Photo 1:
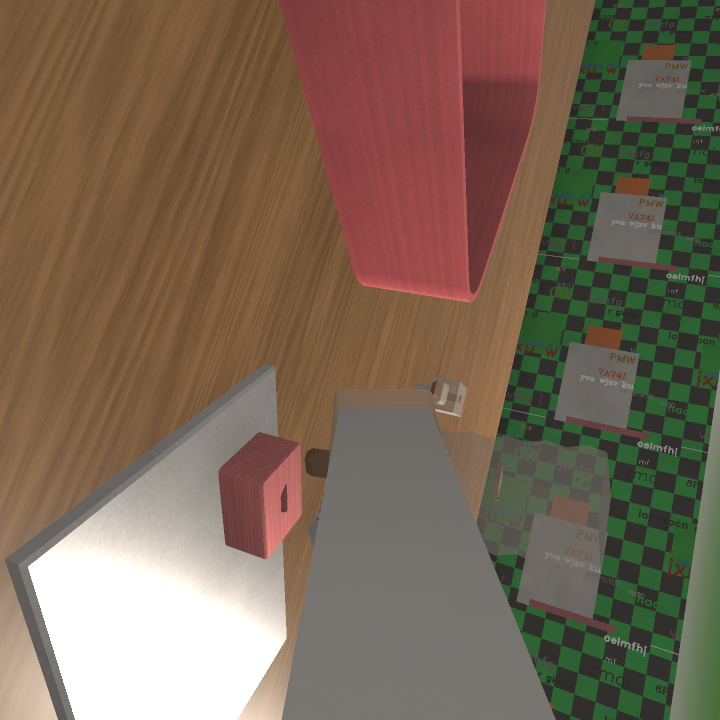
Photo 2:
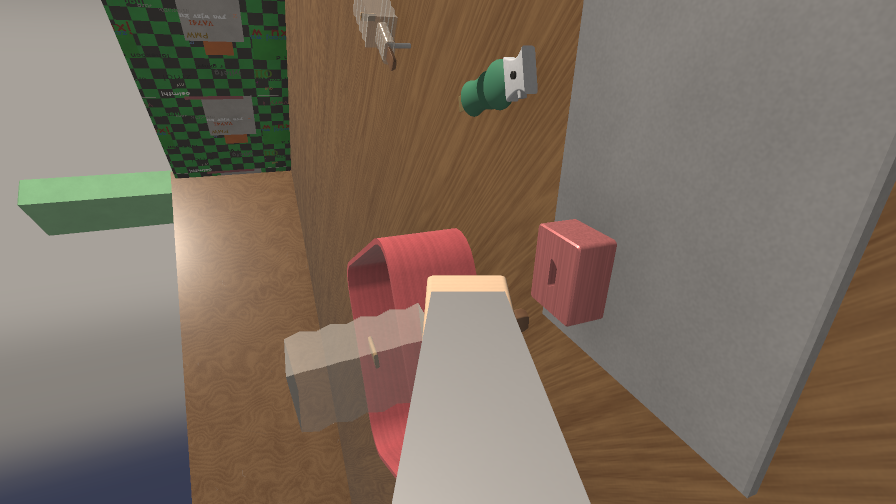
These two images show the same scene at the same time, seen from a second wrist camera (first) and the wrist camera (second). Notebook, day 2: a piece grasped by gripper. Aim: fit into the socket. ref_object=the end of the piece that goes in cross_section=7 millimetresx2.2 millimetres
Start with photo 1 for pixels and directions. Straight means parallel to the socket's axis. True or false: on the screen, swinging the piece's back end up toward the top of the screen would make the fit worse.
True
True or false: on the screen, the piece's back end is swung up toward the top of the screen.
True
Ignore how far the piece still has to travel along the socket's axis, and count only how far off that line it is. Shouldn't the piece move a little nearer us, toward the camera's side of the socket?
No
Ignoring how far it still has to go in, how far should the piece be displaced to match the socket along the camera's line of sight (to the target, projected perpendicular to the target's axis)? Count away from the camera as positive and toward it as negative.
+8.2 mm
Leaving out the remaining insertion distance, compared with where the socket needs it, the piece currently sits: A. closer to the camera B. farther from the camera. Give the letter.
A
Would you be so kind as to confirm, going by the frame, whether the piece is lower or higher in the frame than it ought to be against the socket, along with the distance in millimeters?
Higher, 8.8 mm
